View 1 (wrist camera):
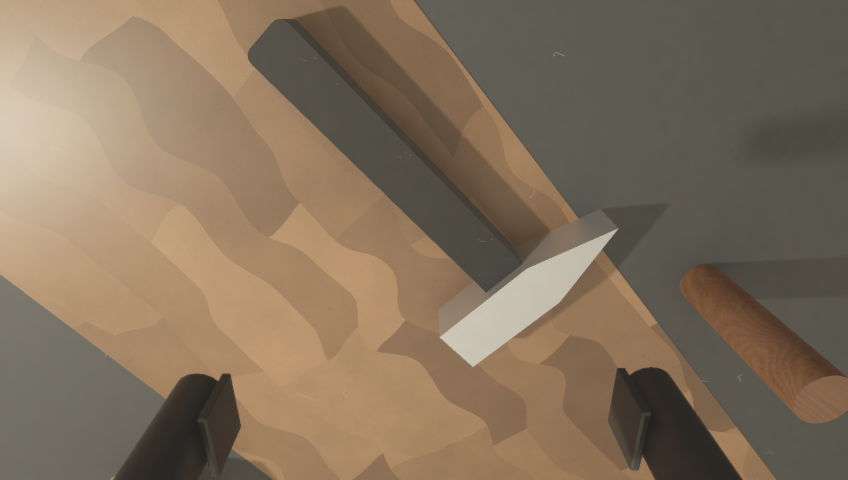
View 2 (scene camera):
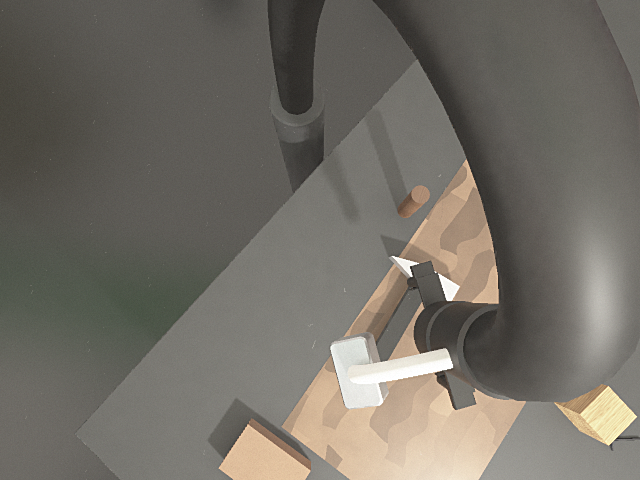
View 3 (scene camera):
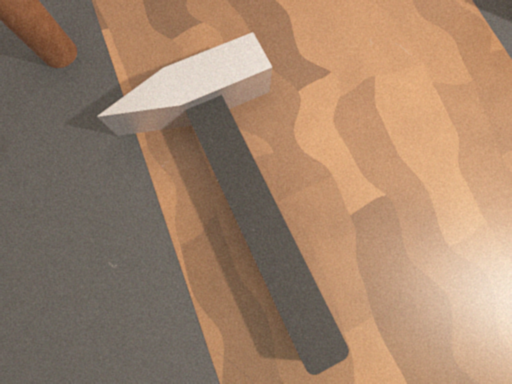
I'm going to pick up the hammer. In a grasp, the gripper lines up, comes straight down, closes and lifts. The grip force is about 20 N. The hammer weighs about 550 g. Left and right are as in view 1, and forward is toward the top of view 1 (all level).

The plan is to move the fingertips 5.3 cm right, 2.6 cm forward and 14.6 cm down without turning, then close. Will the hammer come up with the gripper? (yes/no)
no
